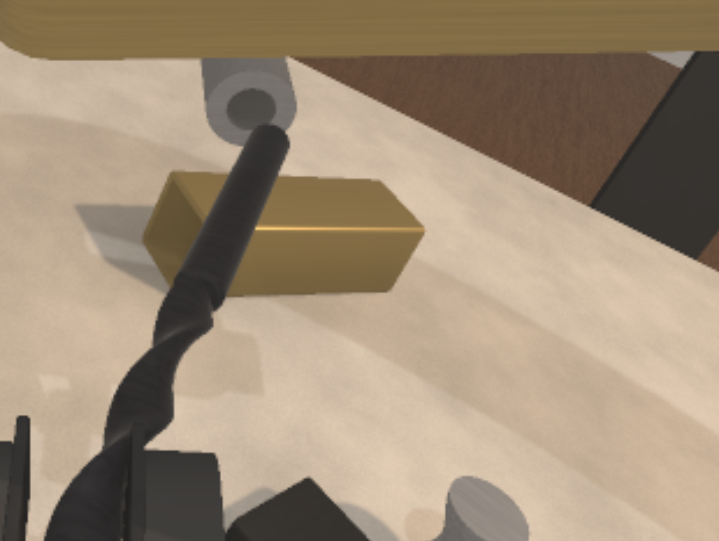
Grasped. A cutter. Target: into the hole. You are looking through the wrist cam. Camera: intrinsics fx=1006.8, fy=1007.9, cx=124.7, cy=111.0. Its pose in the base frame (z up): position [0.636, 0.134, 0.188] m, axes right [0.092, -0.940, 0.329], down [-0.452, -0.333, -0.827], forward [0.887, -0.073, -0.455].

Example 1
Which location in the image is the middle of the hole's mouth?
(251, 109)

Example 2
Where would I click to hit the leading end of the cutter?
(269, 141)

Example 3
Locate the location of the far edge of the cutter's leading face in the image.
(271, 155)

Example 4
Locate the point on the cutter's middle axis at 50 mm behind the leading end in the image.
(132, 430)

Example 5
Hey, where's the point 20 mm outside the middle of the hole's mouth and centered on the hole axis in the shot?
(269, 213)

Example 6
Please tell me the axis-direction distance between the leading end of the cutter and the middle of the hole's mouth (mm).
6.6 mm

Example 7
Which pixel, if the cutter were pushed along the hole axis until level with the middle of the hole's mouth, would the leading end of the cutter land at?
(264, 110)

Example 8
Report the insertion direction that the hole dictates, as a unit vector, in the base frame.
[0.99, 0.11, 0.07]

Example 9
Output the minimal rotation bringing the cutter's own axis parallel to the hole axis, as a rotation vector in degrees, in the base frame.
[-1, -2, 20]

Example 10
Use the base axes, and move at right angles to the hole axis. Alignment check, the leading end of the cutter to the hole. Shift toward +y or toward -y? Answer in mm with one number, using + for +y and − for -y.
1.5

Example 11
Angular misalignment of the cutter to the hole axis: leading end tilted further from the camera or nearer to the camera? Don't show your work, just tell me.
further

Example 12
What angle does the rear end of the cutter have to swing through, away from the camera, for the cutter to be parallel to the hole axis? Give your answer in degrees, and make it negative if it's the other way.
12

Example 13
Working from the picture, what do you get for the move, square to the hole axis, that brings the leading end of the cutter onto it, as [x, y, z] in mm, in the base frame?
[-0.1, 1.5, -0.5]

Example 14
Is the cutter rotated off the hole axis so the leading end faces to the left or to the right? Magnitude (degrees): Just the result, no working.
right, 16°

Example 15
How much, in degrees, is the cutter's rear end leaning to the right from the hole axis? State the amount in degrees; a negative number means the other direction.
-16
